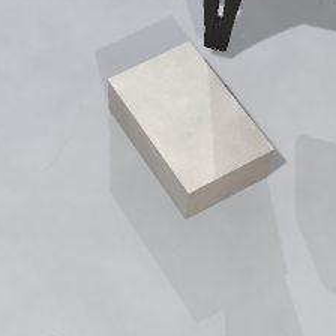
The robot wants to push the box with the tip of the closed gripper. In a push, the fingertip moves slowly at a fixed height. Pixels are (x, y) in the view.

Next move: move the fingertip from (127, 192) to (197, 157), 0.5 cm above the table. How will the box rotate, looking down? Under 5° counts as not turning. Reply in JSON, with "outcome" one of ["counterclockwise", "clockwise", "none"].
{"outcome": "counterclockwise"}
